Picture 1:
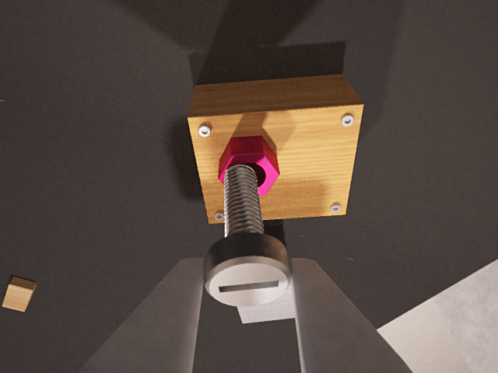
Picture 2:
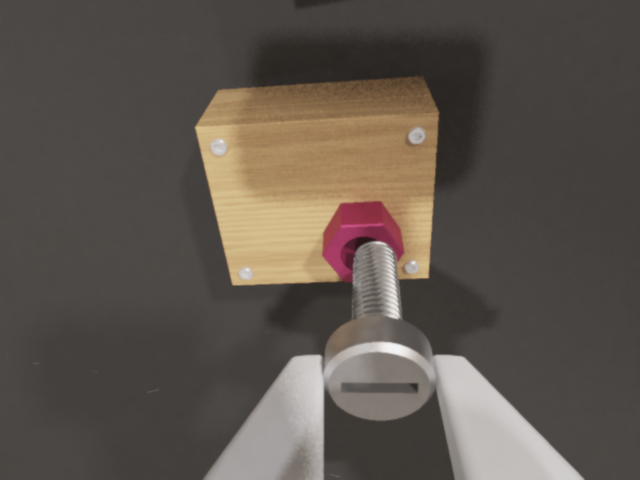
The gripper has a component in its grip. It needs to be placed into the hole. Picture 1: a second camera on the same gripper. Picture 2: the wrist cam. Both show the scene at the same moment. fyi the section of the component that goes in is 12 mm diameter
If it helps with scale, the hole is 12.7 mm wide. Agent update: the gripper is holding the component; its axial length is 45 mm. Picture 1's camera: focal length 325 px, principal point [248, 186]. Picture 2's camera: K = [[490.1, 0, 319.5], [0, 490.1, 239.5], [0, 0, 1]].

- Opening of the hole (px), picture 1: [248, 176]
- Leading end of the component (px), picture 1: [239, 176]
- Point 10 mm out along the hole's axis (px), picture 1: [249, 194]
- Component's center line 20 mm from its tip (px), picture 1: [243, 216]
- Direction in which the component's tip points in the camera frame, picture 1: [-0.07, -0.66, 0.75]
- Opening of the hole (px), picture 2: [363, 255]
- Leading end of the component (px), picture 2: [375, 258]
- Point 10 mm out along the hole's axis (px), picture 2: [364, 278]
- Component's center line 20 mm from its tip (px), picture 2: [376, 305]
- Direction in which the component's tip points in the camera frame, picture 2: [0.08, -0.54, 0.84]
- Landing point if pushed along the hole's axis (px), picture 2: [374, 257]
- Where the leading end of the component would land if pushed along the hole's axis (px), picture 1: [239, 175]

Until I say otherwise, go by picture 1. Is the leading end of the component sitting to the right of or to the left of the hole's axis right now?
Left

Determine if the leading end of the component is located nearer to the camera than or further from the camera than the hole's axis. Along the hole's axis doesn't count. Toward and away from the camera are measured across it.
Nearer

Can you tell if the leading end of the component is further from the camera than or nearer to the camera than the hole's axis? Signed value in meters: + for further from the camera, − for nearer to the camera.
-0.001

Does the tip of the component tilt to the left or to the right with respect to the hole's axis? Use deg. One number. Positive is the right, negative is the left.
-2

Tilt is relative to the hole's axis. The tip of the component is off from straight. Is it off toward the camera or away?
toward

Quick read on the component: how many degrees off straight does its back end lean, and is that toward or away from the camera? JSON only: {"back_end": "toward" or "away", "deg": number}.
{"back_end": "away", "deg": 2}

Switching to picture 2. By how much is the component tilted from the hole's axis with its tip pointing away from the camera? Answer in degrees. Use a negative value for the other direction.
3

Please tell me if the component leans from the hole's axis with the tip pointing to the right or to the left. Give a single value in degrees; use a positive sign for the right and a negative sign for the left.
2
